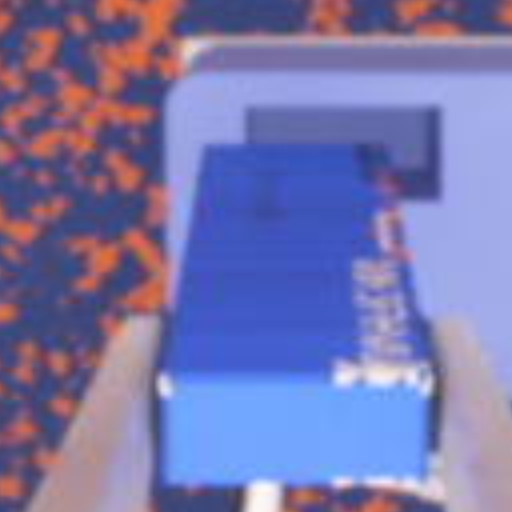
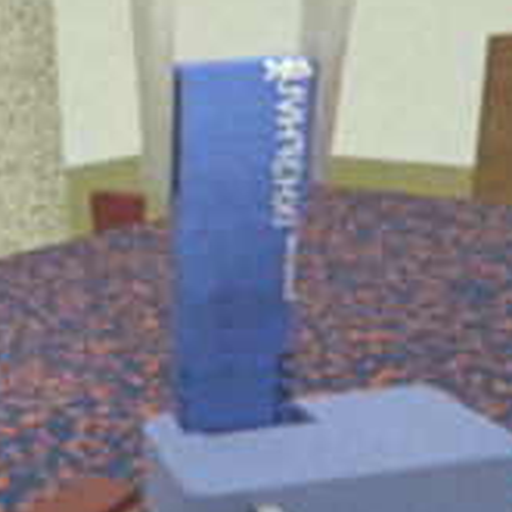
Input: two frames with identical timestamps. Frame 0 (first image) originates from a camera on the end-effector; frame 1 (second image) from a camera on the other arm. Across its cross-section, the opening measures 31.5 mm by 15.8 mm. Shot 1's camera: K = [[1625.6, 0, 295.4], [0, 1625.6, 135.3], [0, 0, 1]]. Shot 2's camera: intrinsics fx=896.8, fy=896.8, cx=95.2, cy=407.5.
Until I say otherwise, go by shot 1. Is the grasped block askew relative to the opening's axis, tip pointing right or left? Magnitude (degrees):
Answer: 0 degrees
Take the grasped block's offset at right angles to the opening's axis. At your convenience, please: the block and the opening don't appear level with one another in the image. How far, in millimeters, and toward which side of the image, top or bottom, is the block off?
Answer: Toward the bottom, 4.3 mm
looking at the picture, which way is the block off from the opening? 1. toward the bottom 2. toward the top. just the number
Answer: 1
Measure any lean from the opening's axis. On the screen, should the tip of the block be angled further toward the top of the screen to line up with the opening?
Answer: No
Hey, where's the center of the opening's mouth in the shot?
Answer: (343, 154)
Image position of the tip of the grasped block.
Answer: (295, 182)
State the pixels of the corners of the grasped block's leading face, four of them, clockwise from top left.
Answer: (210, 148), (381, 148), (380, 216), (211, 216)
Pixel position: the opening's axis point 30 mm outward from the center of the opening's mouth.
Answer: (348, 188)
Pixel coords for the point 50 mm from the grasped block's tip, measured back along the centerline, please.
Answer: (295, 299)
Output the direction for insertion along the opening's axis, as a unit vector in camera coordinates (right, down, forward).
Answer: [0.01, -0.15, 0.99]
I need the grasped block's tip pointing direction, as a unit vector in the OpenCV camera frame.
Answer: [0.00, -0.28, 0.96]
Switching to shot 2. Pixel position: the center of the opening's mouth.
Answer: (253, 419)
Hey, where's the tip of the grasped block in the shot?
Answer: (229, 418)
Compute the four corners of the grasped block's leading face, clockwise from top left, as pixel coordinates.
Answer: (174, 415), (272, 404), (287, 422), (184, 434)
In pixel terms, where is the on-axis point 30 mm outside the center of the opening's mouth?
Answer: (251, 310)
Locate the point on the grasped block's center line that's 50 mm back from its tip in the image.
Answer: (234, 231)
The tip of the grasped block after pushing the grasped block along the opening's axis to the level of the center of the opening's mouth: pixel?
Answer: (230, 428)
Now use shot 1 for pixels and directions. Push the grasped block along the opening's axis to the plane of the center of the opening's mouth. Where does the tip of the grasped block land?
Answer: (295, 180)
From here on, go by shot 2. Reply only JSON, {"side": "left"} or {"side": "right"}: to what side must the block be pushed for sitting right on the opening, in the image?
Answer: {"side": "right"}
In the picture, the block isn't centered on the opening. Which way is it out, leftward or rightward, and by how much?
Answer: Leftward, 6.1 mm
